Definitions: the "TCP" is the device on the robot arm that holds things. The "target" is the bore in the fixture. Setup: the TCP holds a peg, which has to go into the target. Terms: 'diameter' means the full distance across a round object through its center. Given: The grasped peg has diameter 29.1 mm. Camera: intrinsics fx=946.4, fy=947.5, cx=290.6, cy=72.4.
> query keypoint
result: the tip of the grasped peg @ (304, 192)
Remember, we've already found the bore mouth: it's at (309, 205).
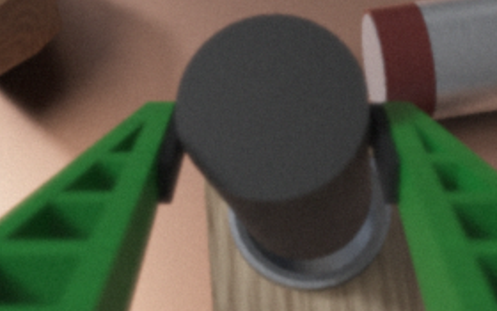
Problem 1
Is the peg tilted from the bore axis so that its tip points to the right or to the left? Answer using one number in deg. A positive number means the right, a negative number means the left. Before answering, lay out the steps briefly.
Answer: Tip at (304, 192)
50 mm back along its center line: (282, 134)
If it were straight, that would be at (312, 105)
The difference has a component of 26.4 px to the left
At about 5.95 px/mm, that's 26.4 / 5.95 = 4.4 mm
Its top leans asin(4.4 / 50) = 5° that way, so its tip points to the right
Answer: 5
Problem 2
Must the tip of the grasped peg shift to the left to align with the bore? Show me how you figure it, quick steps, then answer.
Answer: Tip at (304, 192), bore at (309, 205)
Gap along the axis ≈ 11.2 mm
Pushed straight in, it lands at (303, 207)
Its miss has a component of 5.9 px to the left
Scale that way ≈ 4.39 px/mm
Offset = 5.9 / 4.39 = 1.3 mm
Answer: no
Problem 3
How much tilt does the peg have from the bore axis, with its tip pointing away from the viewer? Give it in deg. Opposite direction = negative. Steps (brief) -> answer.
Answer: Tip at (304, 192)
50 mm back along its center line: (282, 134)
If it were straight, that would be at (312, 105)
The difference has a component of 30.5 px toward the viewer
At about 5.56 px/mm, that's 30.5 / 5.56 = 5.5 mm
Its top leans asin(5.5 / 50) = 6° that way, so its tip points away from the viewer
Answer: 6
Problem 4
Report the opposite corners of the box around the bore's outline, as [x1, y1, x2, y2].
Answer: [242, 142, 376, 272]
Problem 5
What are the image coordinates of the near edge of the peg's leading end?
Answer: (298, 260)
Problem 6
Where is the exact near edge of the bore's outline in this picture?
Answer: (303, 272)
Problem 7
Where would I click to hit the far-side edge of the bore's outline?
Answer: (315, 142)
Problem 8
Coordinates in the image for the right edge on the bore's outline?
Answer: (376, 212)
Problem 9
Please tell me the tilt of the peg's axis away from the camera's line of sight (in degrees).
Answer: 12°
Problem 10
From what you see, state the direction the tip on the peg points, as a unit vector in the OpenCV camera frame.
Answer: [0.09, 0.31, 0.95]
